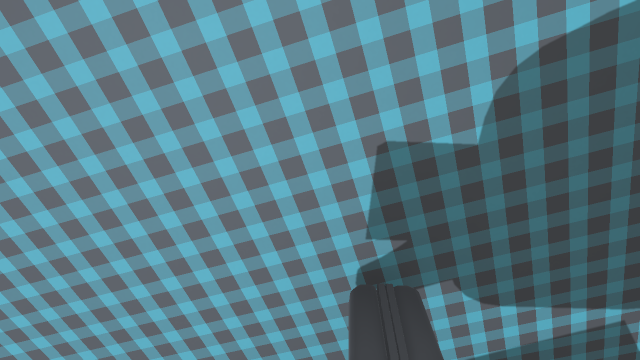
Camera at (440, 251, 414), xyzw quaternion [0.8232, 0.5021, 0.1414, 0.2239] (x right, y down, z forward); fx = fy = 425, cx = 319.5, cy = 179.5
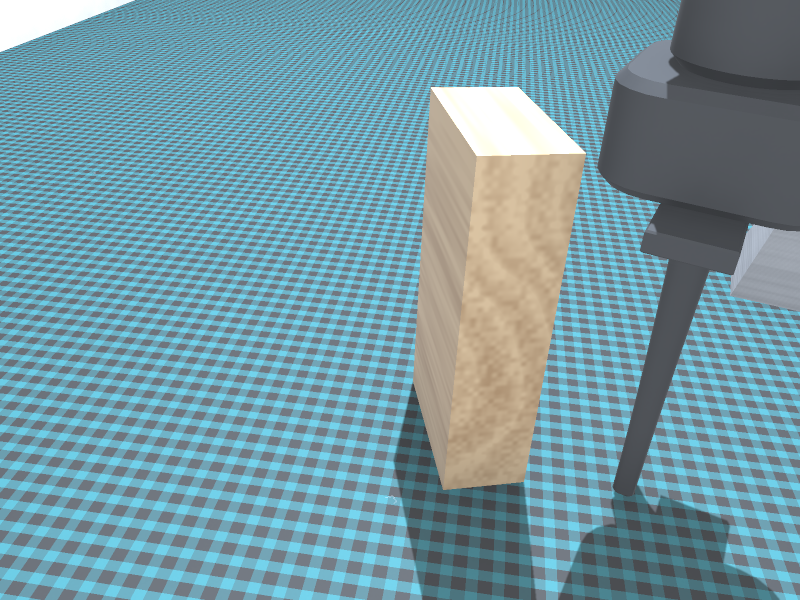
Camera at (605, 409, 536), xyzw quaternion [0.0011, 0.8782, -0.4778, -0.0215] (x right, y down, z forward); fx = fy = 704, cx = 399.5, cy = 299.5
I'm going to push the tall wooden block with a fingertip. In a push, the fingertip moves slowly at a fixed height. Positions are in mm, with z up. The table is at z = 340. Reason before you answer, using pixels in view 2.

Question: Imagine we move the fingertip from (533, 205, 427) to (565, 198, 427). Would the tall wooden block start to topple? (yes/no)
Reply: Center of mass: (479, 293)
Path: (591, 246) to (492, 234)
The push is 87 mm up, and the edge of the base is 17 mm past the center of mass.
Tipping takes table friction over about 0.2, and most tables have more.
Answer: yes
